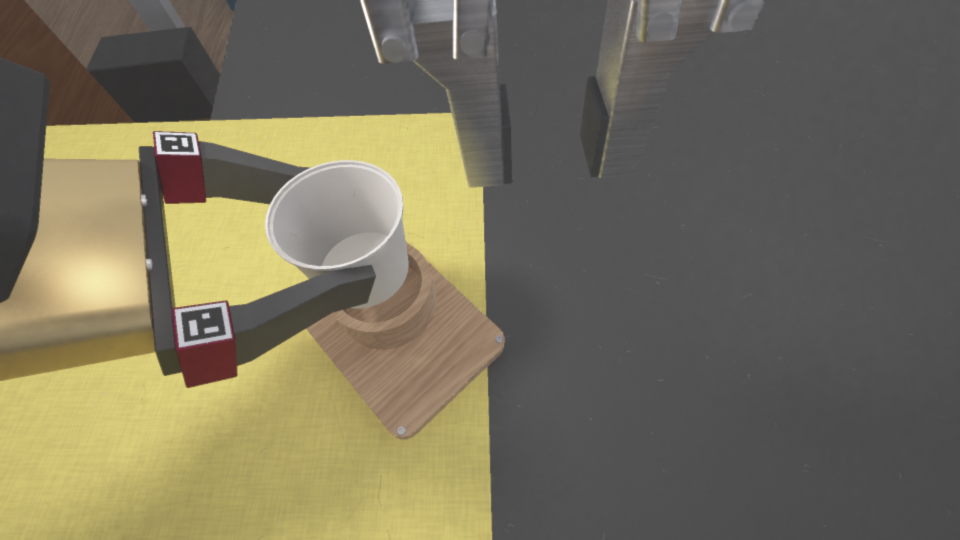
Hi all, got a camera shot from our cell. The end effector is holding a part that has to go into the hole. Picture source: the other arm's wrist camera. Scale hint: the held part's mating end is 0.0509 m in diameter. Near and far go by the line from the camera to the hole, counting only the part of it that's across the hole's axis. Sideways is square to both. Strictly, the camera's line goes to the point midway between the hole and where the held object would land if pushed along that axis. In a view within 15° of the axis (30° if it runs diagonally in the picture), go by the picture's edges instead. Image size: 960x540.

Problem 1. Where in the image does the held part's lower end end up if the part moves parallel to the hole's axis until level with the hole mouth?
(372, 284)

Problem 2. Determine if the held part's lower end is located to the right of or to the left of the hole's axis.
left

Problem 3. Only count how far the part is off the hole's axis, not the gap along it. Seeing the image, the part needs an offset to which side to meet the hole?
The right

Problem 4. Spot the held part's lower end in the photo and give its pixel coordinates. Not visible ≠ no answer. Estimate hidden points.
(364, 268)

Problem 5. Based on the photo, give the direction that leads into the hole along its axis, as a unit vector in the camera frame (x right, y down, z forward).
[0.03, 0.50, 0.86]

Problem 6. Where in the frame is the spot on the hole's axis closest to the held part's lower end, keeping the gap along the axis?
(371, 266)

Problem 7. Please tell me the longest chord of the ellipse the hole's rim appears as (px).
89

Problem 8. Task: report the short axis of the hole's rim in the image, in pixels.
73

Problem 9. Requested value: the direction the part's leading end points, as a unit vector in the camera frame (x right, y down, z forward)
[0.03, 0.50, 0.86]

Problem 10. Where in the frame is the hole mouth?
(378, 282)
